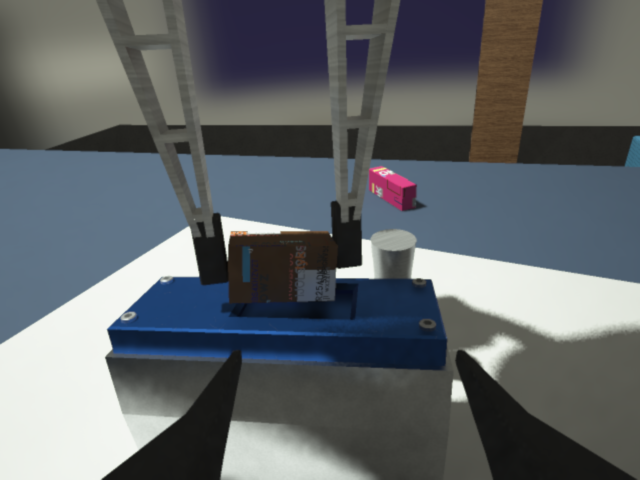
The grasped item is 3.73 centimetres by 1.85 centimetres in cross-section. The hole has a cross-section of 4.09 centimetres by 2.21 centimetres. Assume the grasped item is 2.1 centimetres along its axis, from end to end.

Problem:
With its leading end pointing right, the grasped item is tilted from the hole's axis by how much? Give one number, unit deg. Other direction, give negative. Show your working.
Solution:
Leading end at (280, 291)
20 mm back along its center line: (282, 241)
If it were straight, that would be at (275, 242)
The difference has a component of 6.3 px right
At about 2.8 px/mm, that's 6.3 / 2.8 = 2.2 mm
Its rear end leans asin(2.2 / 20) = 6° that way, so its leading end points left
Final answer: -6
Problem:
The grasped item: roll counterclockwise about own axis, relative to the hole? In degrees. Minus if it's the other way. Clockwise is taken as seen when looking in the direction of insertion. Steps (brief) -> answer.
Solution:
Across its leading end, its midline runs from (230, 293) to (329, 290)
Matched to the hole, that would run from (232, 287) to (330, 296)
So it's rolled about 17° counterclockwise
Final answer: +17
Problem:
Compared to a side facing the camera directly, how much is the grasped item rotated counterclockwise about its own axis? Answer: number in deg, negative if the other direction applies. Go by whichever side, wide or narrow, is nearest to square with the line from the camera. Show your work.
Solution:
Across its leading end, its midline runs from (230, 293) to (329, 290)
Square to the camera, that would run from (230, 291) to (330, 292)
So it's rolled about 4° counterclockwise
Final answer: +4
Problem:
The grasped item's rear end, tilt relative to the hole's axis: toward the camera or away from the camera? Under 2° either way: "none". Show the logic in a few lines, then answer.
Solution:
If it were straight, the grasped item would be seen about 61° from end-on
It's seen about 66° from end-on
Its rear end leans 66 - 61 = 5° away from the camera, so its leading end points toward the camera
Final answer: Away
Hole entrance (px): (297, 299)
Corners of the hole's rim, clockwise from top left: (252, 284), (353, 285), (349, 316), (235, 313)
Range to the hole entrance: 15.5 cm
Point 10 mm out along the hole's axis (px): (295, 275)
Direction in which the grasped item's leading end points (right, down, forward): [-0.05, 0.96, 0.29]
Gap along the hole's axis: 2.9 mm
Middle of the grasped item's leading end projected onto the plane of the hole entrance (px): (281, 298)
